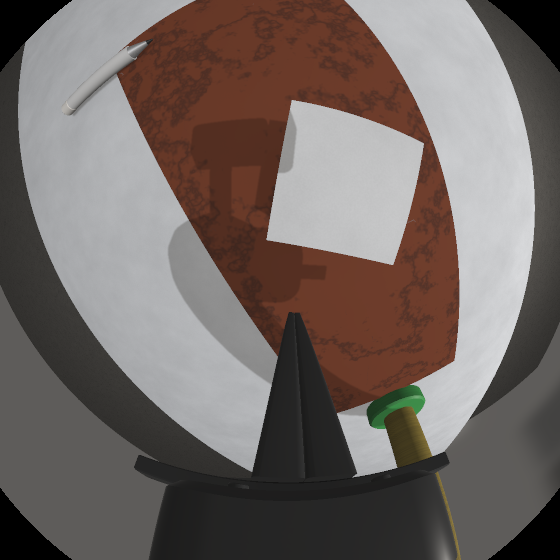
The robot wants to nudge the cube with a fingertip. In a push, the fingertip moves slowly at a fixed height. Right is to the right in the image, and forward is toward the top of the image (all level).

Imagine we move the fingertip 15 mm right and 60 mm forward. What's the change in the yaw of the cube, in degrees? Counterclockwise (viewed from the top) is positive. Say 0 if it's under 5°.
0

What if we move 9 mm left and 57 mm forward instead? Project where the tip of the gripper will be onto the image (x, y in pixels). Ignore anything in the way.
(278, 225)

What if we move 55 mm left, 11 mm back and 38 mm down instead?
(222, 302)
